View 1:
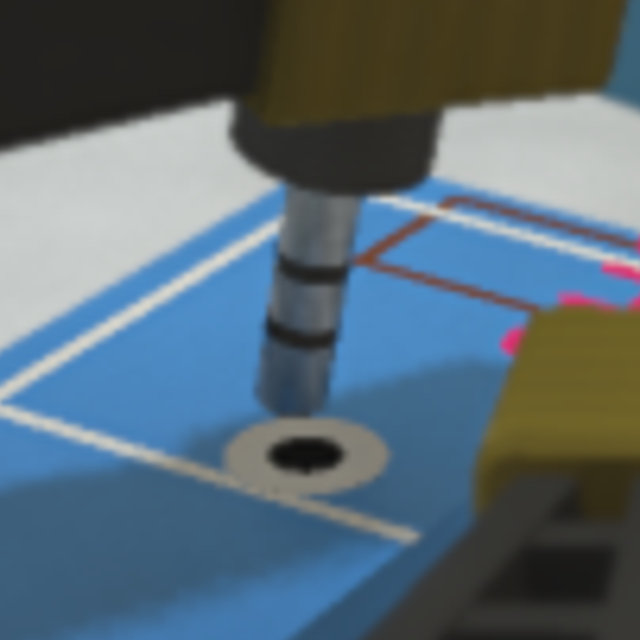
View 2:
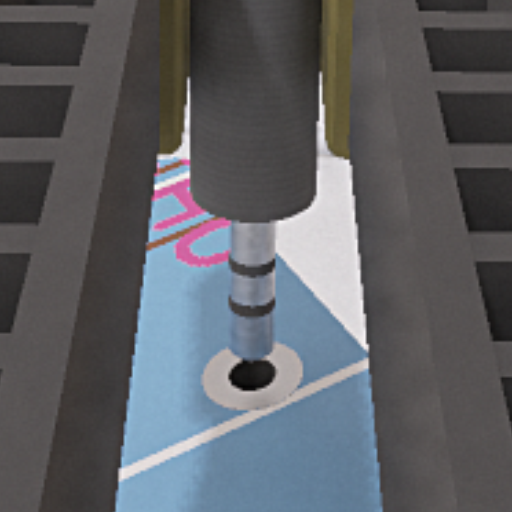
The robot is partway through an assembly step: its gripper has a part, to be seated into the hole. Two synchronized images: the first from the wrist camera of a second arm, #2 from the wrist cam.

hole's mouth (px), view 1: x=306, y=455
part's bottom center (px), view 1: x=288, y=406
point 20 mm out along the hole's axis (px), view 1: x=299, y=71
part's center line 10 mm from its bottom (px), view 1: x=319, y=224
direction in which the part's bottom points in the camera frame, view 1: [-0.23, 0.83, 0.51]
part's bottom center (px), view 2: x=251, y=352
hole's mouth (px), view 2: x=252, y=374
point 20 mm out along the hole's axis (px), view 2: x=219, y=163
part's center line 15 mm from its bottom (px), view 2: x=253, y=178
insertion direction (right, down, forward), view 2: [0.12, 0.90, 0.42]
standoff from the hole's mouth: 3.1 mm
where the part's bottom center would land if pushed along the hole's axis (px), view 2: x=256, y=383
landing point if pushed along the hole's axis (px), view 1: x=290, y=463
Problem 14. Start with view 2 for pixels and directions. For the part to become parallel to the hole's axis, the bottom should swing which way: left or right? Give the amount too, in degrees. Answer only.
8.3° right
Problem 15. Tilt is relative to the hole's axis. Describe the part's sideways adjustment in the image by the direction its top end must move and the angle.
Left, 8.3°
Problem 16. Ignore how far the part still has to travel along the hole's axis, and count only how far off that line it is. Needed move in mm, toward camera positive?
-1.1 mm
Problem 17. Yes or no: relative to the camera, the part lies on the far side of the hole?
No
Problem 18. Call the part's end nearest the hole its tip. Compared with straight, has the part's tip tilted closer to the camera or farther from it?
Closer to the camera.
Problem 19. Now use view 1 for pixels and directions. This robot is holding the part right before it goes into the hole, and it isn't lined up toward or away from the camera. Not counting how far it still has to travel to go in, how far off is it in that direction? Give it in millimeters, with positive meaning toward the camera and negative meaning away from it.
+0.7 mm
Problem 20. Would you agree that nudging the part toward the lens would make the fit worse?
Yes
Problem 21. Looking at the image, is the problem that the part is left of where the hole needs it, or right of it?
It's left of it.
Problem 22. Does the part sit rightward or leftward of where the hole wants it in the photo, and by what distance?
Leftward, 0.8 mm
